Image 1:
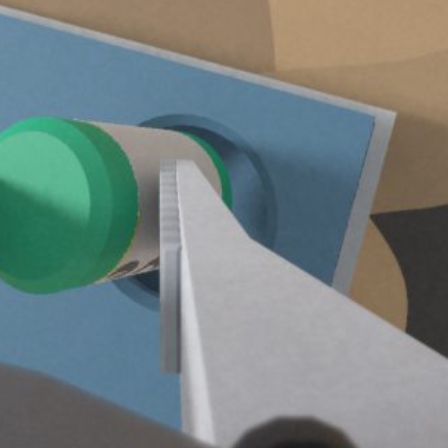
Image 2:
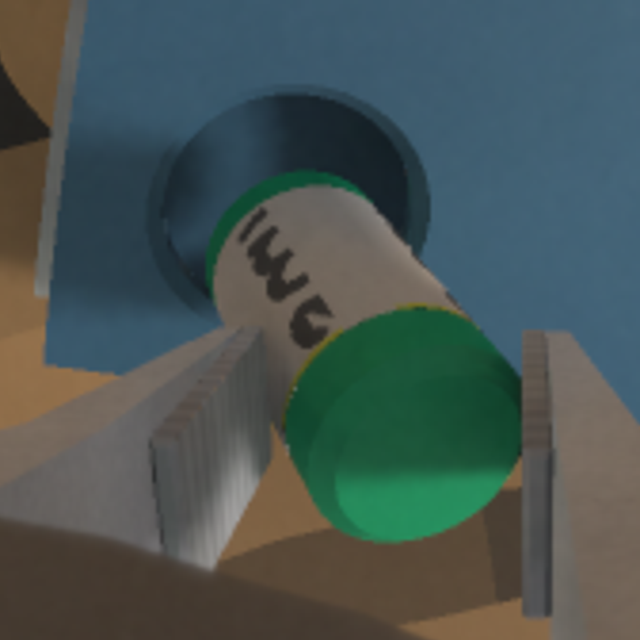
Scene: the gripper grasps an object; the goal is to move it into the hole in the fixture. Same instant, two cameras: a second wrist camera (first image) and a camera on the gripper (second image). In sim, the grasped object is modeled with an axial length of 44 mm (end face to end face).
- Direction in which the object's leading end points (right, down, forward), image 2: [-0.46, -0.39, 0.80]
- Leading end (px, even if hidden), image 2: [290, 250]

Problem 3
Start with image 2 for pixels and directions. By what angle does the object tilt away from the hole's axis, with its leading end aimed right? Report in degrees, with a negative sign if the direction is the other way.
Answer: -12

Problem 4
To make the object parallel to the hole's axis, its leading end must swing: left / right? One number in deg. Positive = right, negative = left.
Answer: 12
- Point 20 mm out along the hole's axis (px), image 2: [305, 304]

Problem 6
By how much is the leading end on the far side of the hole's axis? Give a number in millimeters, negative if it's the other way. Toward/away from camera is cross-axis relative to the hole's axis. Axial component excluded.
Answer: 3.0

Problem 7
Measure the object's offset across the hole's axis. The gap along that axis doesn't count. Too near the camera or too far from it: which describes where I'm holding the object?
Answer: Too far from it.
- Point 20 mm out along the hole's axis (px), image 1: [148, 218]
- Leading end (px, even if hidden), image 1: [177, 195]
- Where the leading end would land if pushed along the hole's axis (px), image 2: [289, 241]

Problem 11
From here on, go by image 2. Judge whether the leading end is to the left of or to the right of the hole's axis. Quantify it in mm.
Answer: Left, 0.5 mm
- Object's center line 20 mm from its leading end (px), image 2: [344, 331]
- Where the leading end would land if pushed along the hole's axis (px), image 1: [180, 195]
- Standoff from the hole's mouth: 2.1 mm
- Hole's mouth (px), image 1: [178, 212]
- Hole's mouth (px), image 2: [289, 220]
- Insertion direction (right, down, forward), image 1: [0.27, 0.16, 0.95]
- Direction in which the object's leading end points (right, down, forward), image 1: [0.46, 0.14, 0.87]
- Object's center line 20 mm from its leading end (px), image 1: [121, 199]

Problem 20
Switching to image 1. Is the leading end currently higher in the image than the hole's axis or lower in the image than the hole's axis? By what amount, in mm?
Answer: Higher, 3.1 mm
